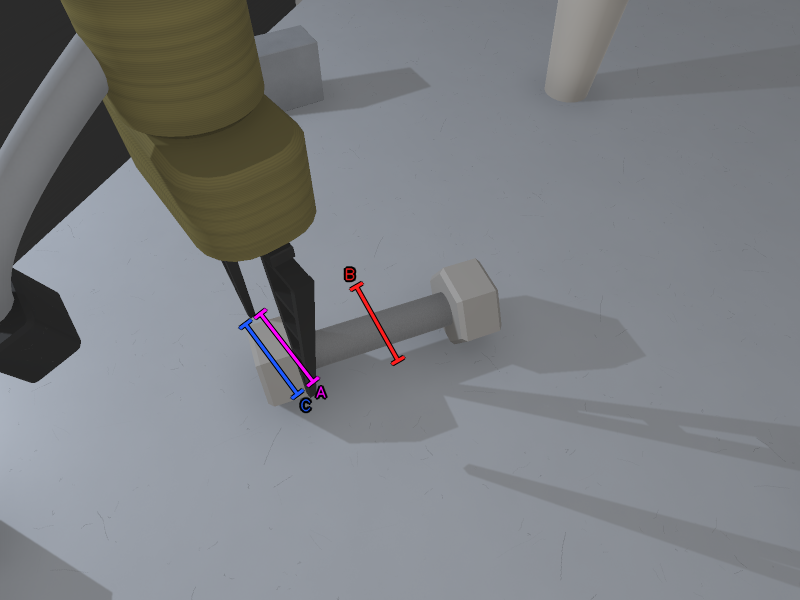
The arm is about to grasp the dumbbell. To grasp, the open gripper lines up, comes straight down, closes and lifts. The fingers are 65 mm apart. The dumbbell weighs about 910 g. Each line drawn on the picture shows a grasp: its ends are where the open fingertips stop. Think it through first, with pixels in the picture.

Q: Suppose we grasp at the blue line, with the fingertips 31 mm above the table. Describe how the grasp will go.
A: Open fingertips: (245, 324) and (297, 394)
Way in: clear.
The fingers overlap it by 21 mm from their tips.
They meet a corner or a slope.
That's too steep for friction to hold.
Answer: It slips out of the fingers as they lift.
